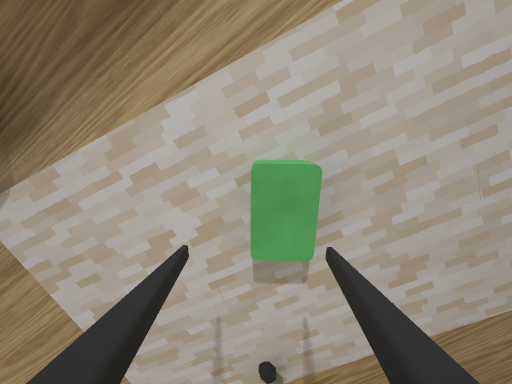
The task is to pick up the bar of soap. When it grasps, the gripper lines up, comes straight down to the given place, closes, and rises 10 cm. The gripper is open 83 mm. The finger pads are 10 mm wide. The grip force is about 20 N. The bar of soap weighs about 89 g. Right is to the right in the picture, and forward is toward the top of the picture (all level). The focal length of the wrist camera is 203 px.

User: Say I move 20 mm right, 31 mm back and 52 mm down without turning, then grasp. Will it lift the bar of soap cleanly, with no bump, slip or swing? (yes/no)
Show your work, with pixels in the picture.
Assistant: Open fingertips: (233, 248) and (326, 250)
Their height above the table: 17 mm
Way in: clear.
The fingers overlap it by 8 mm from their tips.
Width at the pads: 53 mm
Once gripped, the pads press on it head-on.
Weight: about 89 g
Center of mass: (282, 210), 36 mm horizontally from the middle of where it's gripped
The pads can hold that.
Answer: yes
